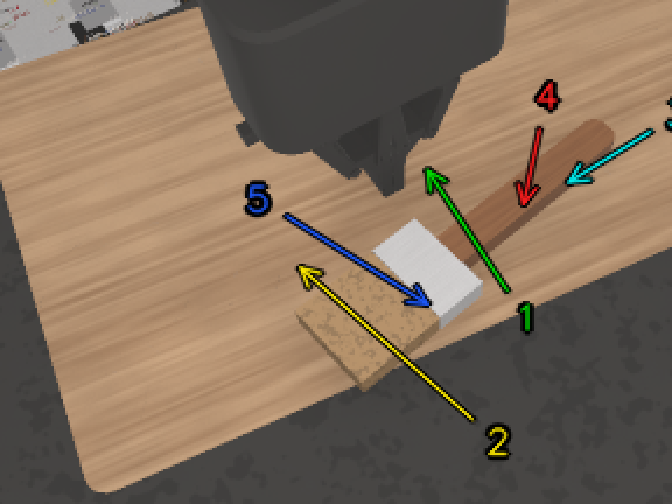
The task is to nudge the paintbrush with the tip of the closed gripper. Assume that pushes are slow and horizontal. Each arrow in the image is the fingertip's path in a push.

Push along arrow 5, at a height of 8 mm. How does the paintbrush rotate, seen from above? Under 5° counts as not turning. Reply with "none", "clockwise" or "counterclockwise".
counterclockwise
